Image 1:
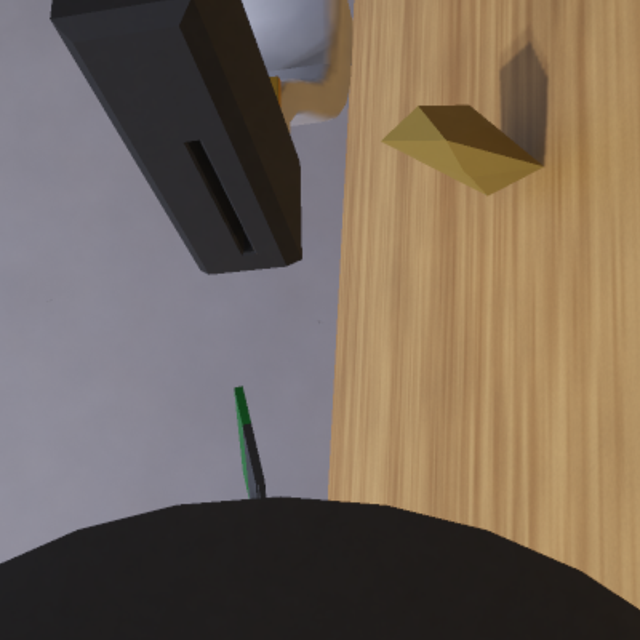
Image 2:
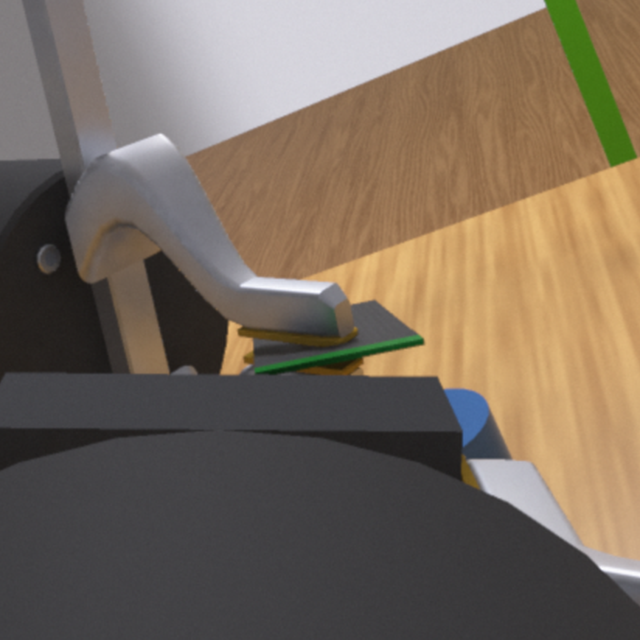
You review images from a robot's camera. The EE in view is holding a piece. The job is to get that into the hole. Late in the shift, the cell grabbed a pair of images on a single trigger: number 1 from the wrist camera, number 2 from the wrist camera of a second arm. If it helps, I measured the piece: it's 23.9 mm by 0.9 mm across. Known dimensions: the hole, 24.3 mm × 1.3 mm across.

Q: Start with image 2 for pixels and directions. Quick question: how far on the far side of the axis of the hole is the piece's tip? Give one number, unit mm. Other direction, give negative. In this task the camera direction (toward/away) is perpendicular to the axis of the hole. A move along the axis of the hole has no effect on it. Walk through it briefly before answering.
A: Image 2: tip at (339, 358), hole at (278, 431)
Image 1: tip at (242, 432), hole at (223, 203)
Let g be the gap along the axis, d the offset away from image 2's camera, and s the offset to the right in image 2
s ≈ 9.1 mm
In image 2 it looks 9.2 mm out along the axis: 0.43 g - 0.9 d + 0.07 s = 9.2
In image 1 it looks 24.6 mm out along the axis: 0.86 g - 0.05 d + 0.51 s = 24.6
Solving: g = 23.3 mm, d = 1.6 mm
So: 1.6

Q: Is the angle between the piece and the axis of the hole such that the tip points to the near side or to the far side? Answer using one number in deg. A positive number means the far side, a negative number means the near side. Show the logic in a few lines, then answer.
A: Tip at (339, 358)
10 mm back along its center line: (333, 348)
If it were straight, that would be at (333, 333)
The difference has a component of 14.1 px to the far side
At about 6.43 px/mm, that's 14.1 / 6.43 = 2.2 mm
Its tail end leans asin(2.2 / 10) = 13° that way, so its tip points to the near side
So: -13

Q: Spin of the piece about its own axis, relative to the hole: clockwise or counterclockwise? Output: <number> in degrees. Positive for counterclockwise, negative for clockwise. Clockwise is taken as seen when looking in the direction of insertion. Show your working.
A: Across its tip, its midline runs from (256, 375) to (423, 341)
Matched to the hole, that would run from (254, 358) to (425, 359)
So it's rolled about 12° clockwise
So: -12
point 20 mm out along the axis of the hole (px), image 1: (220, 370)
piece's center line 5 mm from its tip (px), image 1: (252, 475)
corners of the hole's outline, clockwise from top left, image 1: (186, 143), (199, 141), (254, 253), (243, 254)
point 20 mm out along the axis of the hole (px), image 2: (273, 366)
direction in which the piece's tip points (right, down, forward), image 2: [-0.02, -0.02, -1.00]
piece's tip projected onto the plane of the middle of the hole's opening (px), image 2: (357, 433)
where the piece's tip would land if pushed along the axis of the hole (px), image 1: (244, 242)

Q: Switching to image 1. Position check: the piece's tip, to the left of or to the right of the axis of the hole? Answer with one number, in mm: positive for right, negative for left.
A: 2.5

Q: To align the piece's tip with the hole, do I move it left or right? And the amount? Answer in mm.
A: 2.5 mm left
